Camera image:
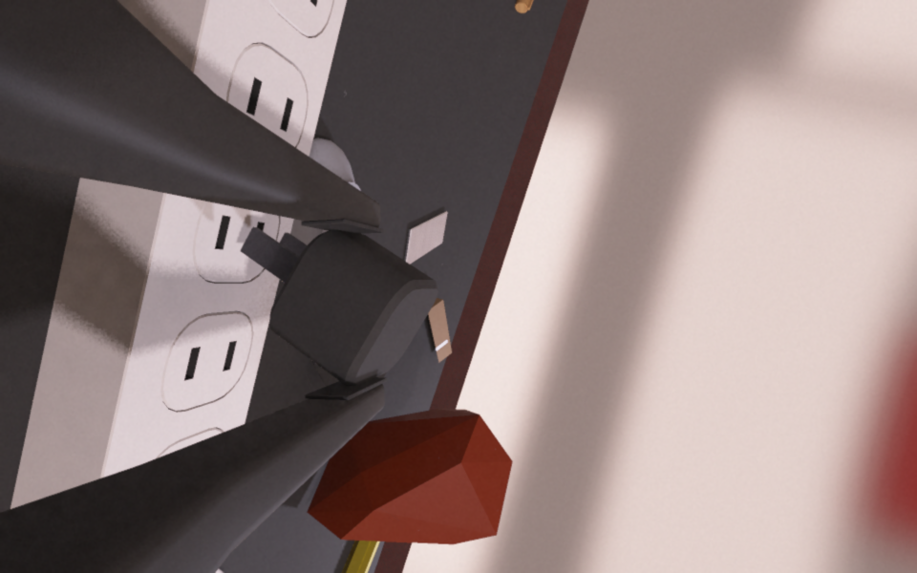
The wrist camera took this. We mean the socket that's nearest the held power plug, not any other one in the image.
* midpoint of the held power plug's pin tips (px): [264, 240]
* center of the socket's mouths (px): [241, 235]
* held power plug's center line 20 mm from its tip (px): [330, 286]
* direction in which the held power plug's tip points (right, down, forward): [-0.82, -0.53, 0.20]
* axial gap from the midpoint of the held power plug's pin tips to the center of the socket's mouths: 4 mm
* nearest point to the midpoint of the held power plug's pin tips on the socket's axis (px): [257, 239]
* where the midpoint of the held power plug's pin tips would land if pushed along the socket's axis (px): [248, 236]
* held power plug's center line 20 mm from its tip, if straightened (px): [339, 262]
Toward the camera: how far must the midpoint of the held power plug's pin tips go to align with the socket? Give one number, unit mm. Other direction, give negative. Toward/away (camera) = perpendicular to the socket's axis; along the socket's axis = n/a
3
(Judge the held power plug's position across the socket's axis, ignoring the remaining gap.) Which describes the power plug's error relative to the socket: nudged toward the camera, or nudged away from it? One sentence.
It's nudged away from the camera.
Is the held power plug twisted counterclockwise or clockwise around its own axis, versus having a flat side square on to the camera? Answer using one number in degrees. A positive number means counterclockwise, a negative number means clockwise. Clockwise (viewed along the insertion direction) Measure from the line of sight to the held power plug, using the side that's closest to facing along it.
16
